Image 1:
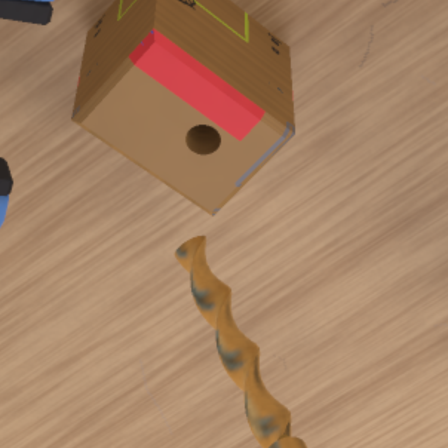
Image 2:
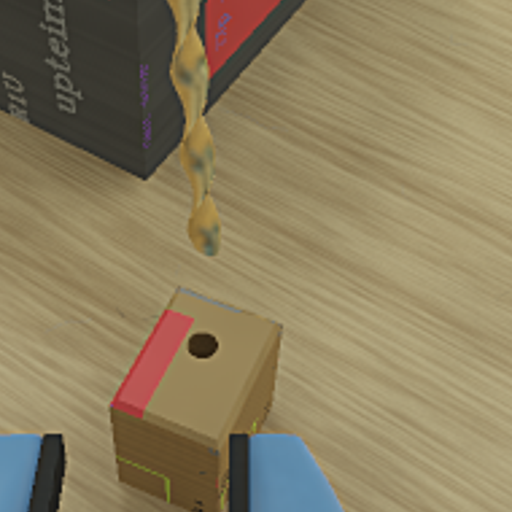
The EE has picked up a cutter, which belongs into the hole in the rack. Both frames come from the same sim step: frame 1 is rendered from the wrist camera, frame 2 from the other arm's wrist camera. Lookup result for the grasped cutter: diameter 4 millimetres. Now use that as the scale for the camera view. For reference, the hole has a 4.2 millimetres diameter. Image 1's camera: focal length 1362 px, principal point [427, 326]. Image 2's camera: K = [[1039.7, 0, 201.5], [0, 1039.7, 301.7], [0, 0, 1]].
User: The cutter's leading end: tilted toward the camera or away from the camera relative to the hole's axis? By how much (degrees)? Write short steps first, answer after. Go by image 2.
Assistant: If it were straight, the cutter would be seen about 38° from end-on
It's seen about 53° from end-on
Its back end leans 53 - 38 = 15° away from the camera, so its leading end points toward the camera
=> Toward, 15°

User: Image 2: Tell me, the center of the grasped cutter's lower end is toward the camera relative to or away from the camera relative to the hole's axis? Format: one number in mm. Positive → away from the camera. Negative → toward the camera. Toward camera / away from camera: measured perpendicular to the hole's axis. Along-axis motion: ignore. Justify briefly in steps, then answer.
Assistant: Image 2: leading end at [205, 248], hole at [202, 345]
Image 1: leading end at [190, 246], hole at [203, 139]
Let g be the gap along the axis, d the offset away from image 2's camera, and s the offset to the right in image 2
s ≈ 0.2 mm
In image 2 it looks 11.2 mm out along the axis: 0.54 g + 0.84 d = 11.2
In image 1 it looks -1.0 mm across the axis (right is positive): 0.97 d - 0.23 s = -1.0
Solving: g = 22.3 mm, d = -1.0 mm
=> -1.0

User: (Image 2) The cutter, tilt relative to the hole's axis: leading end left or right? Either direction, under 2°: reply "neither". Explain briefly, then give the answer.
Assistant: Leading end at [205, 248]
20 mm back along its center line: [191, 95]
If it were straight, that would be at [207, 126]
The difference has a component of 17.1 px left
At about 9.79 px/mm, that's 17.1 / 9.79 = 1.7 mm
Its back end leans asin(1.7 / 20) = 5° that way, so its leading end points right
=> Right
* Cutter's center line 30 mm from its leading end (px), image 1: [273, 426]
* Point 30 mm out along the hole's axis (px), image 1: [198, 291]
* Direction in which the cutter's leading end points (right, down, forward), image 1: [-0.38, -0.59, 0.71]
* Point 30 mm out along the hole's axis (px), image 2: [205, 198]
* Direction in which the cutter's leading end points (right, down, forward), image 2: [0.07, 0.77, 0.64]
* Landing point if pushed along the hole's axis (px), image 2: [203, 351]
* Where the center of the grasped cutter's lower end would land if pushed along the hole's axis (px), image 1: [195, 138]

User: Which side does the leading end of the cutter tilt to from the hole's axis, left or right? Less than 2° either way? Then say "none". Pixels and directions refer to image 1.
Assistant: Left

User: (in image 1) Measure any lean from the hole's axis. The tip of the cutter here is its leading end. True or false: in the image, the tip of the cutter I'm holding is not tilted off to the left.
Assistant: False
